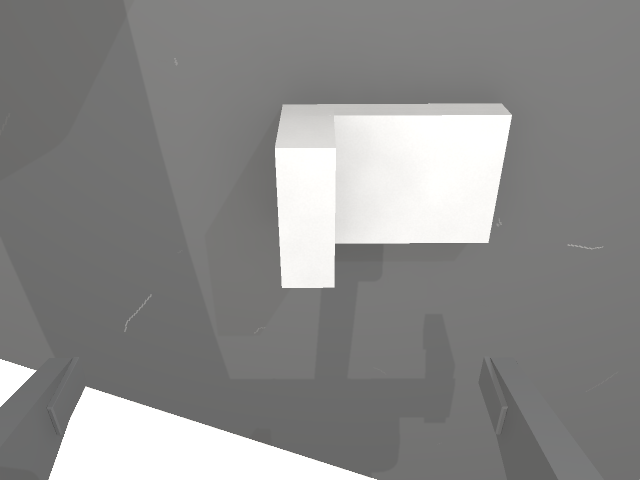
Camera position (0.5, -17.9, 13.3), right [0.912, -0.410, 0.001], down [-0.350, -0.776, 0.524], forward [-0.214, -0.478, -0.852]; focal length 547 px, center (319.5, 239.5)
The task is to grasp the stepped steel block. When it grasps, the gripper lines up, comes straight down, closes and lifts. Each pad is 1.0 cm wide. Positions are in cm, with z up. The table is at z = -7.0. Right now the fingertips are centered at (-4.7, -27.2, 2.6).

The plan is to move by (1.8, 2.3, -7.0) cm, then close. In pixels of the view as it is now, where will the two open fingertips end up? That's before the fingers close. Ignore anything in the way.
(160, 165) and (464, 165)

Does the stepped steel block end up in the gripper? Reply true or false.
true
